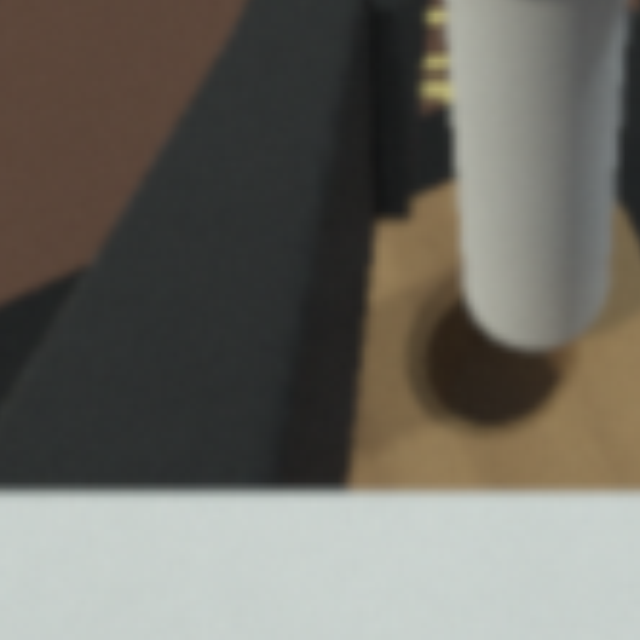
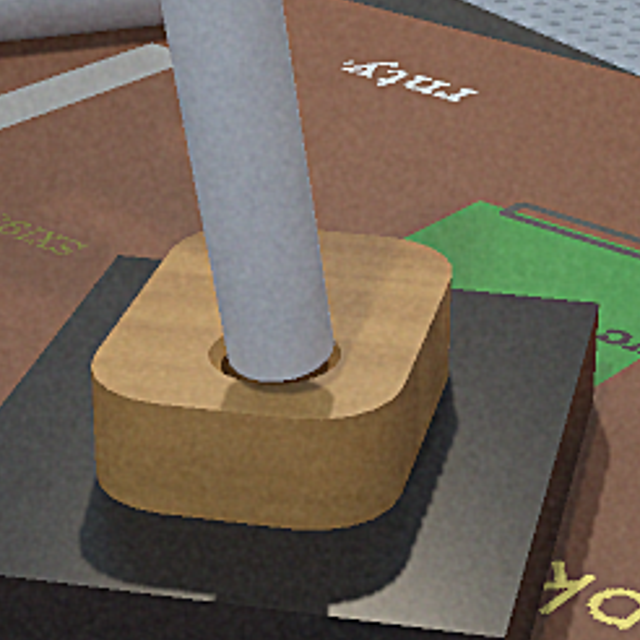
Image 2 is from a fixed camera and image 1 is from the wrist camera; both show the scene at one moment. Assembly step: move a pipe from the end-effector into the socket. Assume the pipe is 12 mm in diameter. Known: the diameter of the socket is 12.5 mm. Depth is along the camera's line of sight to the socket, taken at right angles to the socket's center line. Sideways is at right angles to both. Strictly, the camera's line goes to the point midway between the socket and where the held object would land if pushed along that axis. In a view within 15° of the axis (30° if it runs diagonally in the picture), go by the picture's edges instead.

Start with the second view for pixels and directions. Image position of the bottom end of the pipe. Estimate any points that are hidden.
[280, 347]
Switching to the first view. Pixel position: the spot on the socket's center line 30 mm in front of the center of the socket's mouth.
[394, 196]
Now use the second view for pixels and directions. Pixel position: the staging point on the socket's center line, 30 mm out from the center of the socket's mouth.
[272, 108]
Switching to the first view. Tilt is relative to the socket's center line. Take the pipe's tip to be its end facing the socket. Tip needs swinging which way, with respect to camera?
Toward the camera.
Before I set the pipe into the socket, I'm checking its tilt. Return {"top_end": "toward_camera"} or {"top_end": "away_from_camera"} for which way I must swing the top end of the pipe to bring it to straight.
{"top_end": "away_from_camera"}
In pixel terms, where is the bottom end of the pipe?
[536, 279]
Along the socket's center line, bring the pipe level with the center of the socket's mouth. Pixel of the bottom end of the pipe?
[546, 297]
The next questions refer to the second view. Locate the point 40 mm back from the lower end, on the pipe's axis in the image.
[227, 35]
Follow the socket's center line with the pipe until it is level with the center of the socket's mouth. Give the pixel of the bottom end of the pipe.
[281, 377]
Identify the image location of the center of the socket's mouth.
[274, 353]
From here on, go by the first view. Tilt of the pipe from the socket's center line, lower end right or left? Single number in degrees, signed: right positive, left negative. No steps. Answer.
-11
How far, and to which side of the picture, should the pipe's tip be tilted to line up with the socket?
11° to the right
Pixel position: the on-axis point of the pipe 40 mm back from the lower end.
[536, 45]
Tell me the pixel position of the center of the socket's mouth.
[492, 347]
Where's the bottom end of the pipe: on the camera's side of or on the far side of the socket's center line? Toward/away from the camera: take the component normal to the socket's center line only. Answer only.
far side
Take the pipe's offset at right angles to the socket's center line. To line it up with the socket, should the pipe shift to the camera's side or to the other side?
the camera's side
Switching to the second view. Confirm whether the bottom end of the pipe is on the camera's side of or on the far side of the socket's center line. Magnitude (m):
camera's side, 0.0062 m
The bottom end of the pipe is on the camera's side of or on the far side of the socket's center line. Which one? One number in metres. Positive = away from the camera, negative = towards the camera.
-0.0062
